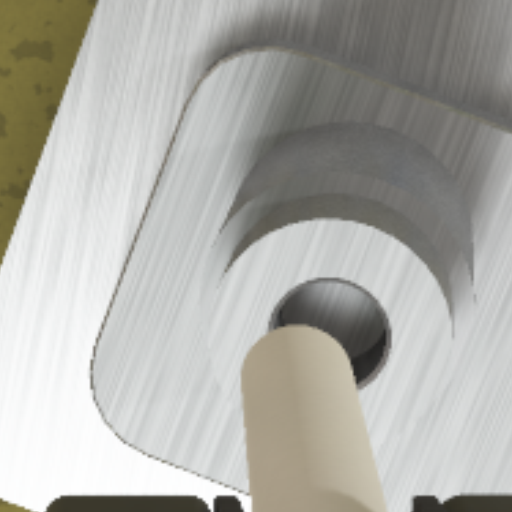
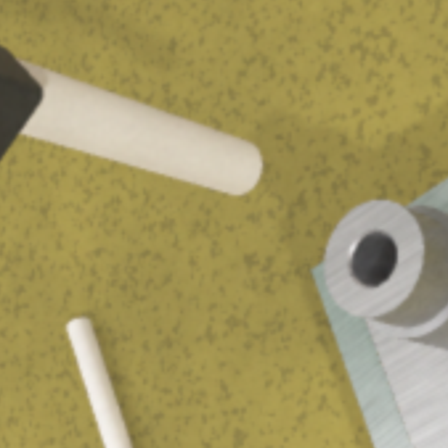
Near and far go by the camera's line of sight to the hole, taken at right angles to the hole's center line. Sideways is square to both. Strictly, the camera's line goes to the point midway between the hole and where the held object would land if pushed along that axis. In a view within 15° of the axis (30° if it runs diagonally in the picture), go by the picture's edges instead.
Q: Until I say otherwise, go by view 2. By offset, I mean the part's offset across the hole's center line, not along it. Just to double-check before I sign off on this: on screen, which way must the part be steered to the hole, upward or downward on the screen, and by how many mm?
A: Downward, 6.4 mm

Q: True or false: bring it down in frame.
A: True

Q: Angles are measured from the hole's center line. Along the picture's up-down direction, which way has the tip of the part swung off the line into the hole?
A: Upward

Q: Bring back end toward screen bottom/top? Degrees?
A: Toward screen top, 2°

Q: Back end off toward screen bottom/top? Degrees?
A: Toward screen bottom, 2°

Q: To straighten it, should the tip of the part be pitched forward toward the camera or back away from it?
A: The tip should be pitched forward toward the camera.

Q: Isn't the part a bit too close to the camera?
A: Yes

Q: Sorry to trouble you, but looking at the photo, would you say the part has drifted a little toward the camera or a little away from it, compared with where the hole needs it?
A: toward
